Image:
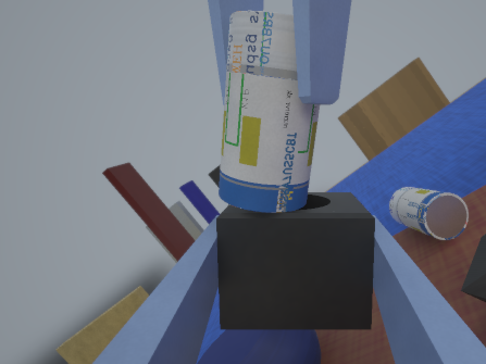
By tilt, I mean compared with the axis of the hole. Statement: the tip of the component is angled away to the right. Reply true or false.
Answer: false
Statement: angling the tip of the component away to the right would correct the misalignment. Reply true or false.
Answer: true
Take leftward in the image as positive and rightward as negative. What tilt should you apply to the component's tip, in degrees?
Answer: -7°
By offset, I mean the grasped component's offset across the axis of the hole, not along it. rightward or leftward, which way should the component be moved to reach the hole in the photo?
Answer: rightward
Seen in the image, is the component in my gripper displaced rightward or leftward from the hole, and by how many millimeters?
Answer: Leftward, 9.5 mm
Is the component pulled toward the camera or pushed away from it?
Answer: pulled
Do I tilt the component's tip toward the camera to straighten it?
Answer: Yes.
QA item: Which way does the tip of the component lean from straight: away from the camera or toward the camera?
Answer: The tip leans 8° away from the camera.
